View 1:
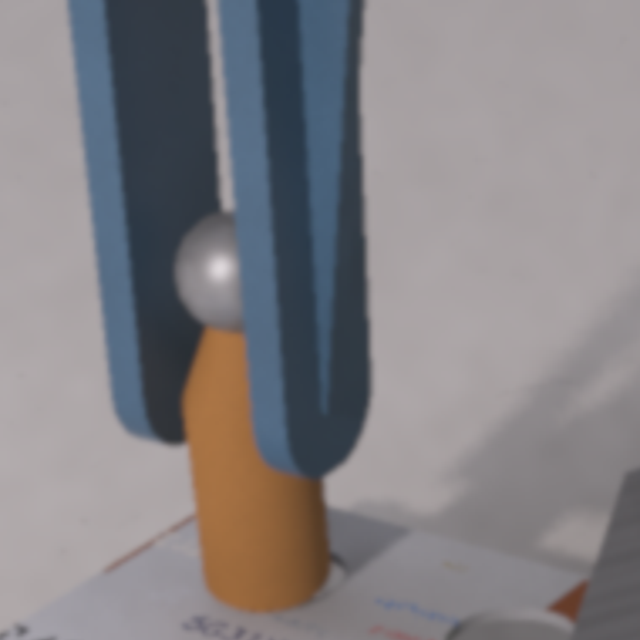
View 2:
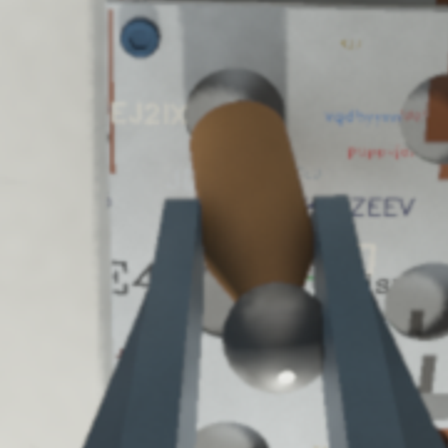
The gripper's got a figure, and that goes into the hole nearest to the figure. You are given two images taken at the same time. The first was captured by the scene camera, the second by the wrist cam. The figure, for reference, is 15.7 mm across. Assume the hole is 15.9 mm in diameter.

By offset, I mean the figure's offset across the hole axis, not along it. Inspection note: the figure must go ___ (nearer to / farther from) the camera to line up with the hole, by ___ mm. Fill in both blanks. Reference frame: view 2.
Nearer to, 4 mm
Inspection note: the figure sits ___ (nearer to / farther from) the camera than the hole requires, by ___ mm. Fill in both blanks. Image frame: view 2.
Farther from, 4 mm
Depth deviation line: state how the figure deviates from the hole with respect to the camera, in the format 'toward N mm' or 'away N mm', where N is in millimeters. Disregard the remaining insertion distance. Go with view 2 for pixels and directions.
away 4 mm
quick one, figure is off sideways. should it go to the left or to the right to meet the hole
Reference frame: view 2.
to the left
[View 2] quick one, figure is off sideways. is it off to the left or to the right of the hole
to the right
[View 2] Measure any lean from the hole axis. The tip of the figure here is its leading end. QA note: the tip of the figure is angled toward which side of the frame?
Left
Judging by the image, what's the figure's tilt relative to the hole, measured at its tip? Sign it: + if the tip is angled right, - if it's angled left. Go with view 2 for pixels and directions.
-6.7°
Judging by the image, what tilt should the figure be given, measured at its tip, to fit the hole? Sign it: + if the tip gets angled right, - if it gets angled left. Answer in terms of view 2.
6.7°
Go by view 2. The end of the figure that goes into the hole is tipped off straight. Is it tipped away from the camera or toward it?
toward
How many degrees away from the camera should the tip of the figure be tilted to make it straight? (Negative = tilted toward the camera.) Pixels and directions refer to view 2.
10.3°
